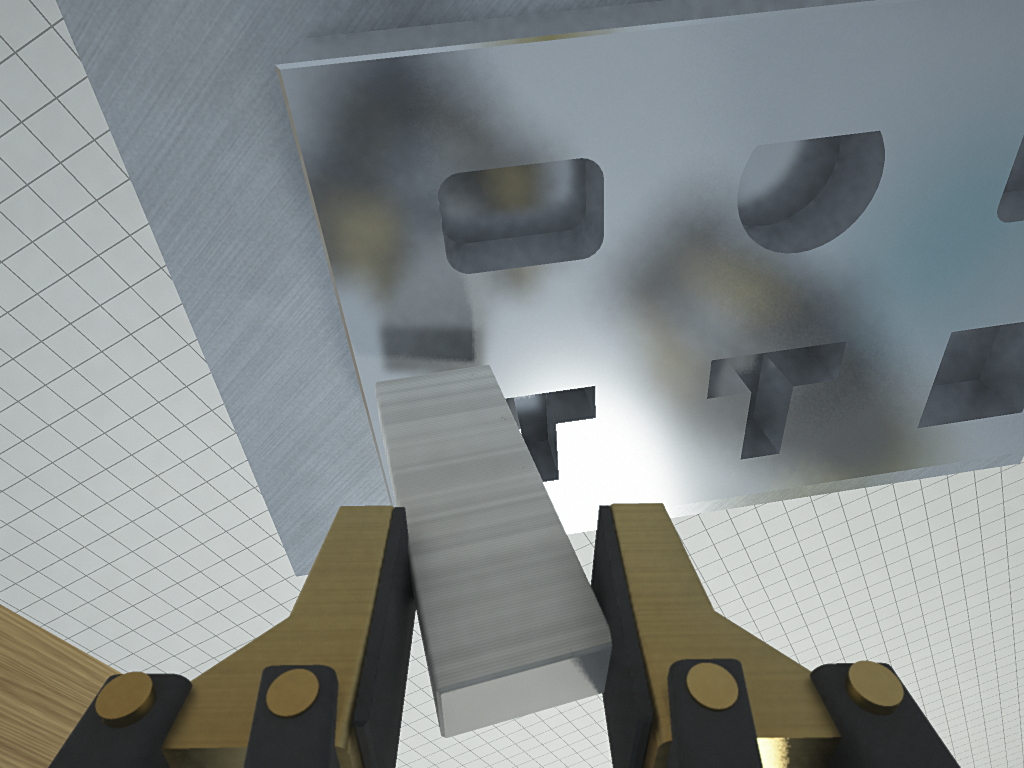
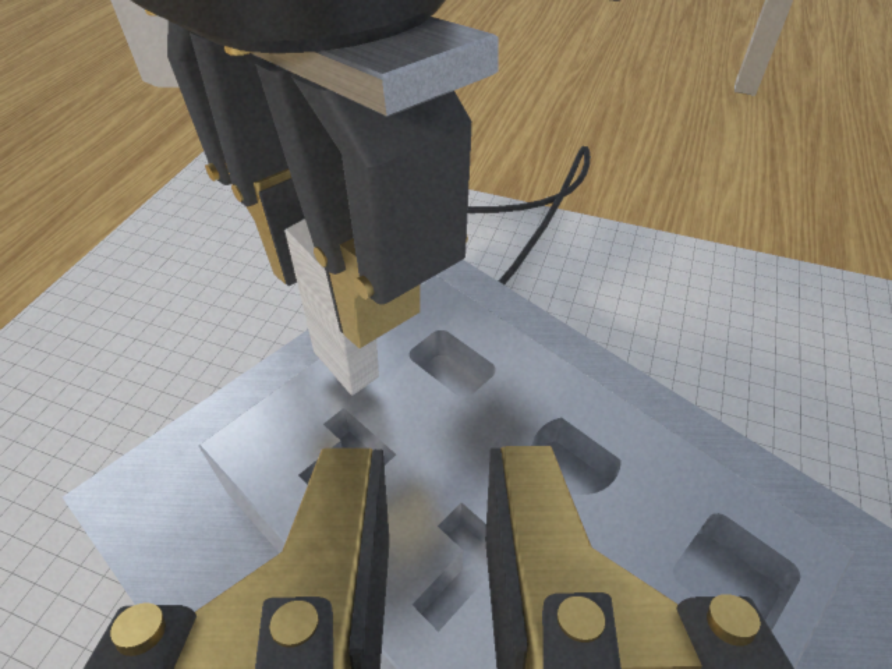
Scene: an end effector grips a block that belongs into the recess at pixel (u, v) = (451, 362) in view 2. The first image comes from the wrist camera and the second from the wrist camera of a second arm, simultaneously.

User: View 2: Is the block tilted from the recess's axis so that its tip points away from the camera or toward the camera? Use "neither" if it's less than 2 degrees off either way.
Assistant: Away
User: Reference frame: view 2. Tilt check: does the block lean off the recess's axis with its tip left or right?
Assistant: Left
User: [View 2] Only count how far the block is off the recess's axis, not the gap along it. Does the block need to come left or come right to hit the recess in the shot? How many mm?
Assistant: Right, 34.9 mm
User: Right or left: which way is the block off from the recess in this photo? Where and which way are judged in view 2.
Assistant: It's off to the left.
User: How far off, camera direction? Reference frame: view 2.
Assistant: 2.5 mm too close to the camera.
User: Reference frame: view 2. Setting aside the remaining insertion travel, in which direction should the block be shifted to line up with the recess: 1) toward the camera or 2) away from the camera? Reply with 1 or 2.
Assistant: 2
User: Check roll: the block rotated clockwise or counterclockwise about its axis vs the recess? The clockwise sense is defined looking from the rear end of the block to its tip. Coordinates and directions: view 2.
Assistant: Clockwise
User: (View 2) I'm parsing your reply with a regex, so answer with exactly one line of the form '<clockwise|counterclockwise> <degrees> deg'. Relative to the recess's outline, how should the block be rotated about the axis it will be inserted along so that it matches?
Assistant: counterclockwise 5 deg
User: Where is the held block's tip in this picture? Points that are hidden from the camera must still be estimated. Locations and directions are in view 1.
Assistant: [434, 395]
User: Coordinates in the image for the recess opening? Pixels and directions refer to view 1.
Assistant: [523, 218]
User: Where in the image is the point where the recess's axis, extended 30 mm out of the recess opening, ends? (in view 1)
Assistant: [556, 296]
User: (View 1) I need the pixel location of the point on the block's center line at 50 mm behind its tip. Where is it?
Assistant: [509, 630]
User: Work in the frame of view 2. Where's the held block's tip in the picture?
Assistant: [346, 364]
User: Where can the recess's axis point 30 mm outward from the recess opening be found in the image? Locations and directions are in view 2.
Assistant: [451, 300]
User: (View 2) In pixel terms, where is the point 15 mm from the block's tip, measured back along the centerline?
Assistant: [342, 339]
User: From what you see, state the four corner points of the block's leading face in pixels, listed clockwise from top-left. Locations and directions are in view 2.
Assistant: [314, 351], [340, 335], [378, 376], [352, 394]
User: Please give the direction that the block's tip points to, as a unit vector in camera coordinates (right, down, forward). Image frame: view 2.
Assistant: [-0.06, 0.54, 0.84]
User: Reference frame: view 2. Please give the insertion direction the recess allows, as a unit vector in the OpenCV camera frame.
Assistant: [0.01, 0.66, 0.76]
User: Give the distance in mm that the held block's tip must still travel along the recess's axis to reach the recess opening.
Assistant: 8.0 mm
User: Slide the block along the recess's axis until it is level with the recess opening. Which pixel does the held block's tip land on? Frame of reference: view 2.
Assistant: [349, 378]
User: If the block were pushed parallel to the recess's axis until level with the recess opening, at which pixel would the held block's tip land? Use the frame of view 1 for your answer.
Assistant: [433, 372]
